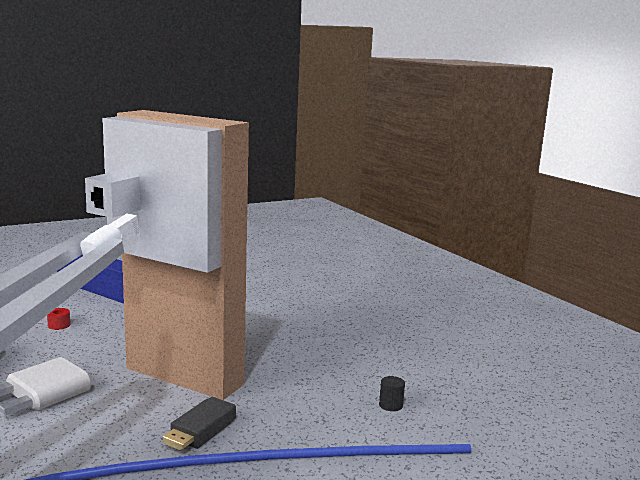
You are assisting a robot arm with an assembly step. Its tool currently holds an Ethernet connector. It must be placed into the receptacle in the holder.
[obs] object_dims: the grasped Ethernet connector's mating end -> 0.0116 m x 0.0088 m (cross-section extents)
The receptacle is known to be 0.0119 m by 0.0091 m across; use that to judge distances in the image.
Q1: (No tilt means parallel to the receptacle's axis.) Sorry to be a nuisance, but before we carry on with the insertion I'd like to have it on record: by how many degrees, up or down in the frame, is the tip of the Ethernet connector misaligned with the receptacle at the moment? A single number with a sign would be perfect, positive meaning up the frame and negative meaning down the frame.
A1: +13°
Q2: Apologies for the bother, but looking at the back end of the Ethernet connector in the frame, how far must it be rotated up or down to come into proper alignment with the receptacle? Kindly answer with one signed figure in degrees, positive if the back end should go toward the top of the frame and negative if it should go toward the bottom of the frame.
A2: +13°
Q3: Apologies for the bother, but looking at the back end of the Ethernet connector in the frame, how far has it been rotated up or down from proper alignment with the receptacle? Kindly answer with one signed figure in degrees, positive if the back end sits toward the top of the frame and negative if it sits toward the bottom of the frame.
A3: -13°
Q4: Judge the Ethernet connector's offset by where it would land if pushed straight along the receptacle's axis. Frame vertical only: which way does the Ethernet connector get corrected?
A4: Toward the top
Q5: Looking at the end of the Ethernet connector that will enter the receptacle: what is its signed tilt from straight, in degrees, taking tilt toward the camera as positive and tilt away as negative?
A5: 5°
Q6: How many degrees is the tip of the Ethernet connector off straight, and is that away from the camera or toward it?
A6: 5°, toward the camera
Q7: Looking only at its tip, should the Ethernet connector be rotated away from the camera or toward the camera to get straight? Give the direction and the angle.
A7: Away from the camera, 5°
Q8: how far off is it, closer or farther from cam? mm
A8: closer, 28.8 mm
